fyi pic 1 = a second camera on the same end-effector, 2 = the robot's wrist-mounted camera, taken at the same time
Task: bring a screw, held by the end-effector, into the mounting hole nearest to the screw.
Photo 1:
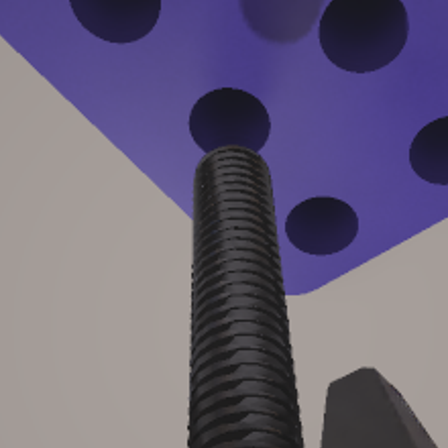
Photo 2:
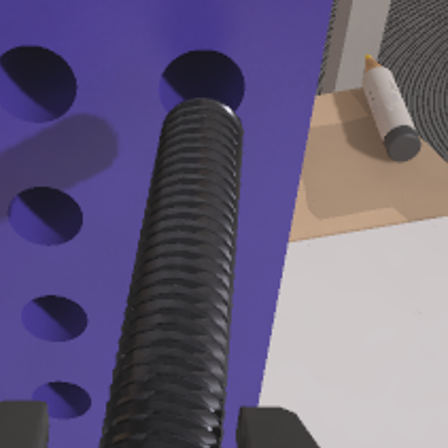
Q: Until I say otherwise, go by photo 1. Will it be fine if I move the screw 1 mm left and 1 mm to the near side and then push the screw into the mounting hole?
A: No. Tilt the screw's back end 4.1° left and 4.3° to the far side, pivoting on its leading end. Then make that move, and push it straight in.
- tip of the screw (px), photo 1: [232, 177]
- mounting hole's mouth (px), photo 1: [229, 125]
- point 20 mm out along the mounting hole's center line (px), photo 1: [222, 197]
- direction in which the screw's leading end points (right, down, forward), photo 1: [-0.06, -0.65, 0.75]
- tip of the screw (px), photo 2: [202, 132]
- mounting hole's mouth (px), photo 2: [201, 89]
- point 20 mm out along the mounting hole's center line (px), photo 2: [206, 164]
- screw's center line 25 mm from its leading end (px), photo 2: [187, 245]
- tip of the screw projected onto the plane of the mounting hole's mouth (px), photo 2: [199, 82]
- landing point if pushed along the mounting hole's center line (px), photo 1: [236, 129]
